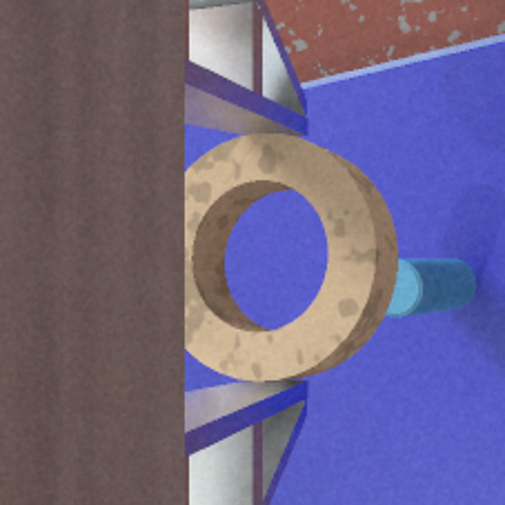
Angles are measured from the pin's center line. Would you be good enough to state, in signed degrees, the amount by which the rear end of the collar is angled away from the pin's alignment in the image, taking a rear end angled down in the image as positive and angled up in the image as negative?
-4°

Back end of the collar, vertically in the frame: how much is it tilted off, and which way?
4°, up

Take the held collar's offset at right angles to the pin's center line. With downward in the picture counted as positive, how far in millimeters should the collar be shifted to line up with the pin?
+3.3 mm

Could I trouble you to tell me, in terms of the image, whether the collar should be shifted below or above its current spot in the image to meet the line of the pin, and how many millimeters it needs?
Below, 3.3 mm

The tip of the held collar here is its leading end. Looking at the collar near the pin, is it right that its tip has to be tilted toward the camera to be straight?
Yes

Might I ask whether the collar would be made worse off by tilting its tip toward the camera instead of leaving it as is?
No

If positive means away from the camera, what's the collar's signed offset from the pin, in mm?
-0.6 mm

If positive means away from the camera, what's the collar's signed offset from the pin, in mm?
-0.6 mm

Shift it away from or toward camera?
Away
